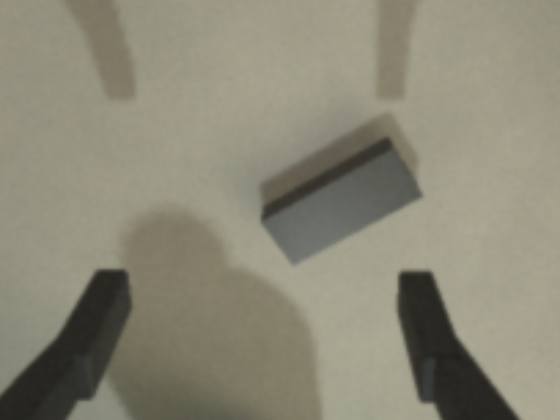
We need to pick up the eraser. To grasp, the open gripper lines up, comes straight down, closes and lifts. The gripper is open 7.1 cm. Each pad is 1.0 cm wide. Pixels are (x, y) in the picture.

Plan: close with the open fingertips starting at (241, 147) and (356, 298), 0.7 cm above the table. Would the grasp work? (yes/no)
yes
